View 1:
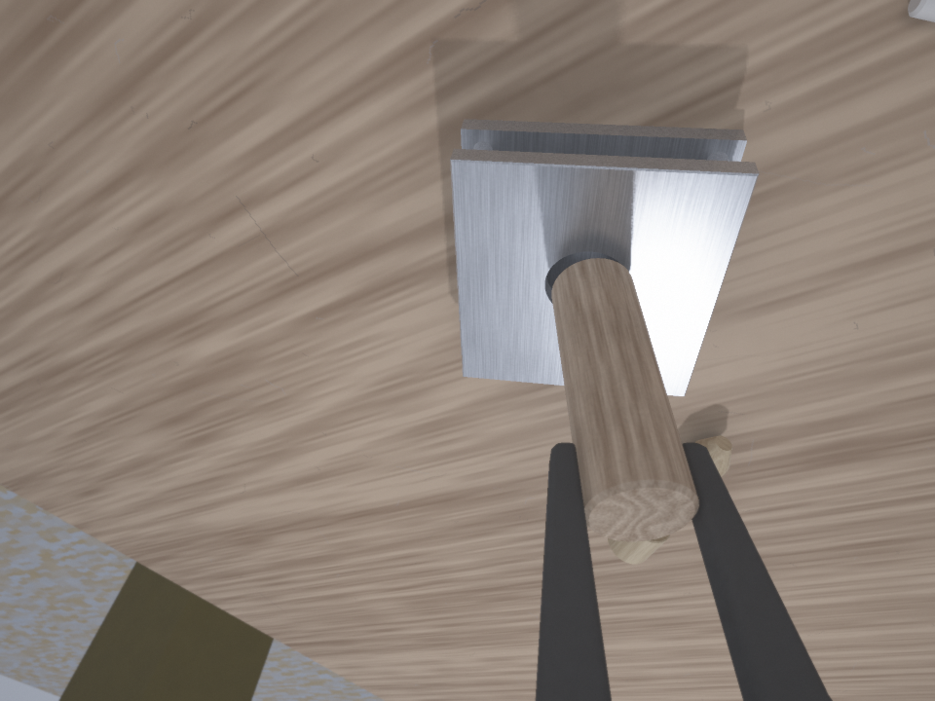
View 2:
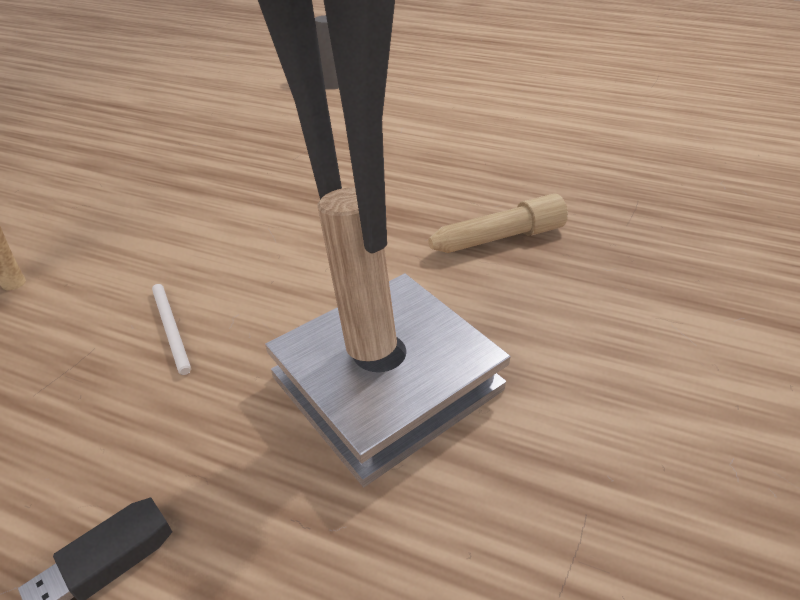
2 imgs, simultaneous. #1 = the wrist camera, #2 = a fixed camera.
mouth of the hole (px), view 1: (586,286)
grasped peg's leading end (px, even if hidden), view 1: (591,288)
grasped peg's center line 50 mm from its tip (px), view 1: (626,450)
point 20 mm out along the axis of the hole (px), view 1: (585,338)
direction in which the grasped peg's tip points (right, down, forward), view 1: [0.00, -0.70, 0.71]
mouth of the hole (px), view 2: (379,351)
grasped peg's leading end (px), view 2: (371,345)
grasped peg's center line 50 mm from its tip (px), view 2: (353,236)
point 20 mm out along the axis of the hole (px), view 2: (377,316)
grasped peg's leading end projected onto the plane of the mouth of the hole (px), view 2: (372,353)
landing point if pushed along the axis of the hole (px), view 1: (592,277)
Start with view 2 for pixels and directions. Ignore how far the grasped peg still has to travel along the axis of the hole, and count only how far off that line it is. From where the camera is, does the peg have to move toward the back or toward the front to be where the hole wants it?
back
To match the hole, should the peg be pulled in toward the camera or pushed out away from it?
Pushed out
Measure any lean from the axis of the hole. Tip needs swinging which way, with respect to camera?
Away from the camera.
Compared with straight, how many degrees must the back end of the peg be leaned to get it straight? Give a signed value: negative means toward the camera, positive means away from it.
-7°
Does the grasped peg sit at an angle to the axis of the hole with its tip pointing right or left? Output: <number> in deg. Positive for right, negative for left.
5
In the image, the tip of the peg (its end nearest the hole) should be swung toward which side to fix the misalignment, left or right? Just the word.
left
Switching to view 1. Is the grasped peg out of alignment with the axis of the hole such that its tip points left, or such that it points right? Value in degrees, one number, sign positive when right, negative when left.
-8
